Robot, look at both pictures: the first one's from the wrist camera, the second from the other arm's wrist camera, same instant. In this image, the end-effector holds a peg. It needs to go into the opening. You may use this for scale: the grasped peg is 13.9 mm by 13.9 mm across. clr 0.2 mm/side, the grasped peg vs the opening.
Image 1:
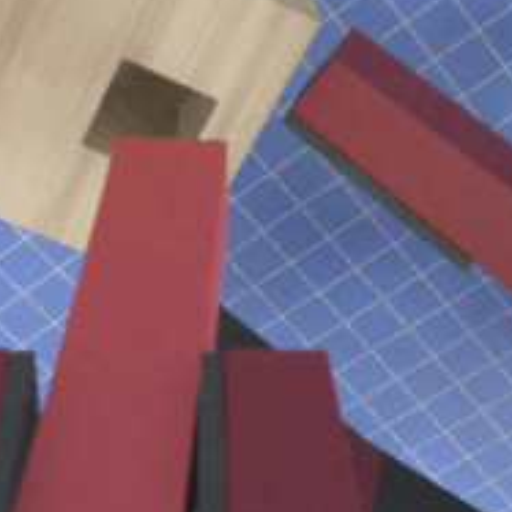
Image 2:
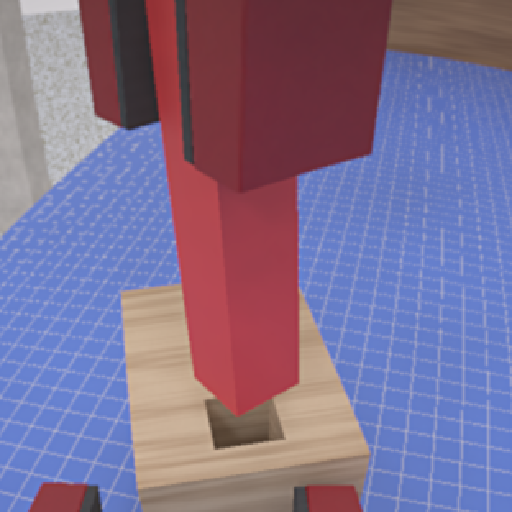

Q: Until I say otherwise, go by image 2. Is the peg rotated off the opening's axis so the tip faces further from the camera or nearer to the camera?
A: Nearer
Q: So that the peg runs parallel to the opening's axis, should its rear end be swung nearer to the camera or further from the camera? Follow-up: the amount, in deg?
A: Nearer, 2.8 deg
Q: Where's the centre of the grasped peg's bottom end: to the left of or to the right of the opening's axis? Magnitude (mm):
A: Right, 0.6 mm
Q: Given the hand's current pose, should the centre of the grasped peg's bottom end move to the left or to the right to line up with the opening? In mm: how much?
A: Left, 0.6 mm
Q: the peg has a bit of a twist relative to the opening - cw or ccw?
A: ccw
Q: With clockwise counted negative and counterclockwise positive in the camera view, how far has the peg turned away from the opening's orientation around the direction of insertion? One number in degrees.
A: +25.6°
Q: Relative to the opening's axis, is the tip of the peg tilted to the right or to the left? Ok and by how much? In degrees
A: Right, 2.7 deg
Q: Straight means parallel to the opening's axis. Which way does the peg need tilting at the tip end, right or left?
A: Left
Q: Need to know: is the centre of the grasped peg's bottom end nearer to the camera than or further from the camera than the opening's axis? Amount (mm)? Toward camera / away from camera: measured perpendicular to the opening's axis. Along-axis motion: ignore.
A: Nearer, 4.0 mm
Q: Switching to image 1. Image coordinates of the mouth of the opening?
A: [149, 122]
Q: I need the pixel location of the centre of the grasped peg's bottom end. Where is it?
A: [172, 186]
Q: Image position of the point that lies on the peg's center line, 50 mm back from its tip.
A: [125, 446]
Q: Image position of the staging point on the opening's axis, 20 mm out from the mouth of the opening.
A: [142, 195]
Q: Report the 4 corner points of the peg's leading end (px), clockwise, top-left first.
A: [116, 136], [228, 140], [226, 235], [120, 231]
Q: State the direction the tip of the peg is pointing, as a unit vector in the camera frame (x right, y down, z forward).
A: [0.06, -0.55, 0.84]
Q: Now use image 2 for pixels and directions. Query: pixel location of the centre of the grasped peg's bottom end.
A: [246, 380]
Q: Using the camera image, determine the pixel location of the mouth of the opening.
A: [243, 418]
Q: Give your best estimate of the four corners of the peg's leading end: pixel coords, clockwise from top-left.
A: [194, 377], [253, 348], [299, 383], [237, 417]
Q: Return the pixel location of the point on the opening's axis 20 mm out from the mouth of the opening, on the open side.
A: [242, 343]
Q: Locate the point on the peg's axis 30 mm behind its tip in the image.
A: [235, 235]
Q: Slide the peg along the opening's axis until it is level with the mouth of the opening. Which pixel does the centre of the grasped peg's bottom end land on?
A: [246, 433]
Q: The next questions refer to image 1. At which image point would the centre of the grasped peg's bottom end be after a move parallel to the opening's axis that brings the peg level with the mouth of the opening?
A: [175, 135]
